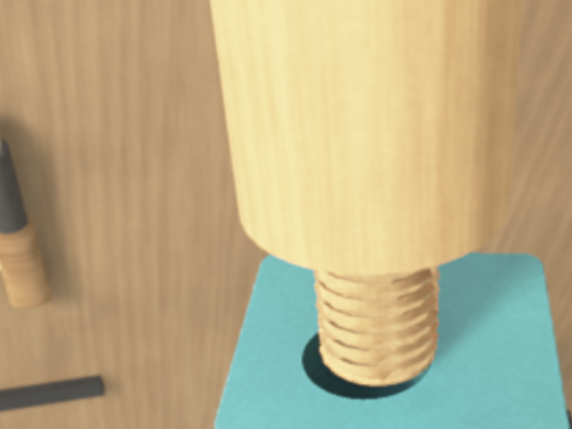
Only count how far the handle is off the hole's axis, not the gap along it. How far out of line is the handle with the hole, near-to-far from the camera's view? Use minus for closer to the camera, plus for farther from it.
+1 mm

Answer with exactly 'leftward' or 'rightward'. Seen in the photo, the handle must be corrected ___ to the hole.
leftward
